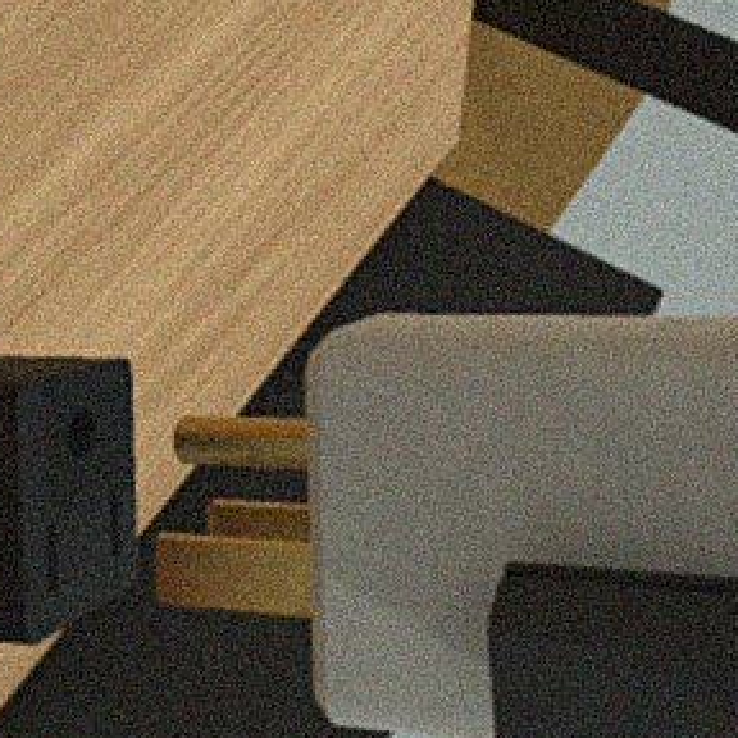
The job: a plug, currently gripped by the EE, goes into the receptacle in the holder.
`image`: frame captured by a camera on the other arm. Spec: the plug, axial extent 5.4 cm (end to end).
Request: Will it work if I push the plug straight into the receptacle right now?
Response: Yes. It's lined up and straight, so slide it straight in.

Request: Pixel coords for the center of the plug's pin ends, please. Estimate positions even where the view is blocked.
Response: [183, 497]

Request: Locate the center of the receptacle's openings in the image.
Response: [83, 491]

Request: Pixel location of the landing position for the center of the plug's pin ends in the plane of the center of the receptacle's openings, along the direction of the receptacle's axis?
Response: [83, 491]
